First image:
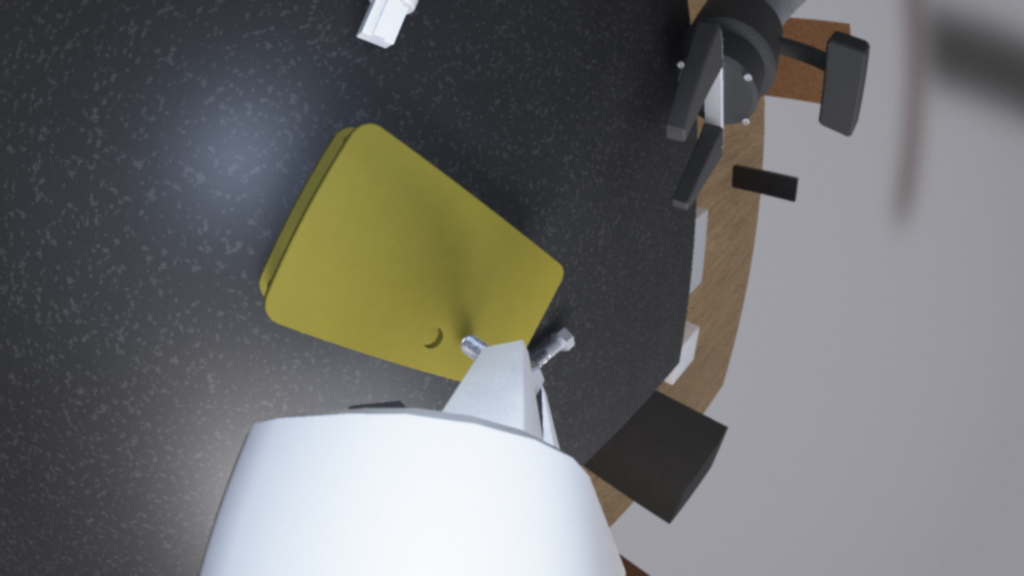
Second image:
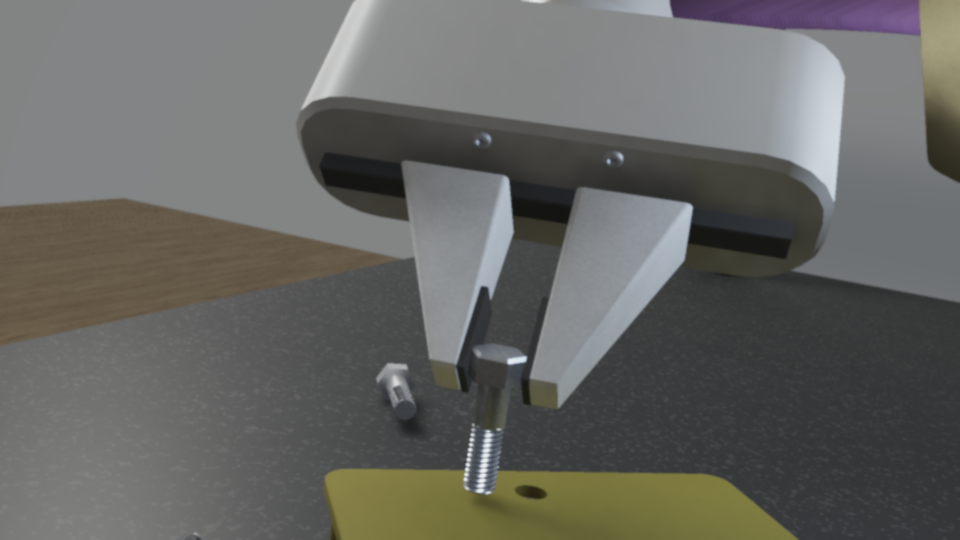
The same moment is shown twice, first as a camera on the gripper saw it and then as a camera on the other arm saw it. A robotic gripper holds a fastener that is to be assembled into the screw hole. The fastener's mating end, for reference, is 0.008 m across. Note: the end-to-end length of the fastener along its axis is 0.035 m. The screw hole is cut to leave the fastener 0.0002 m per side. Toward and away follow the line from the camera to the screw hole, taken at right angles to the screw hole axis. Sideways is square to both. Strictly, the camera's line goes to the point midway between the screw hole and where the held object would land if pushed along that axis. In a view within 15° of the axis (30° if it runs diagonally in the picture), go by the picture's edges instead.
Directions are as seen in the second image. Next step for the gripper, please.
Move the fastener 1.29 cm to the right and 0.81 cm away from the viewer. Then push it straight in.
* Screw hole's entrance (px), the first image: (433, 338)
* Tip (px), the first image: (468, 343)
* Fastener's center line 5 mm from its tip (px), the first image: (476, 349)
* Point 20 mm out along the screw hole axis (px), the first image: (463, 362)
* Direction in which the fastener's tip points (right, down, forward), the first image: [-0.65, -0.29, 0.70]
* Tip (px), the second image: (478, 488)
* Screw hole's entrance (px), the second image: (530, 492)
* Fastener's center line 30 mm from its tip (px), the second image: (497, 371)
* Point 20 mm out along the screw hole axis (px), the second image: (542, 416)
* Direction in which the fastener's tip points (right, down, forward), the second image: [-0.14, 0.97, 0.19]
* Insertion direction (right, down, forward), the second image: [-0.13, 0.97, 0.18]
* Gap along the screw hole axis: 0.23 cm
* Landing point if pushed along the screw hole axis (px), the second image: (477, 497)
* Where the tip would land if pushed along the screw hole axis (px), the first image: (465, 341)
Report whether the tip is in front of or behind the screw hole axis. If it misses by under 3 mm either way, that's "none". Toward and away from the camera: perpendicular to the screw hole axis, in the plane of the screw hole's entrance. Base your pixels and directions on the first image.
Behind
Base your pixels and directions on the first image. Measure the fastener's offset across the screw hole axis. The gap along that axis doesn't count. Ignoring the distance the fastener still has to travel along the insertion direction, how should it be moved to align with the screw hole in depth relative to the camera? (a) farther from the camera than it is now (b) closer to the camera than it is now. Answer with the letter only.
b
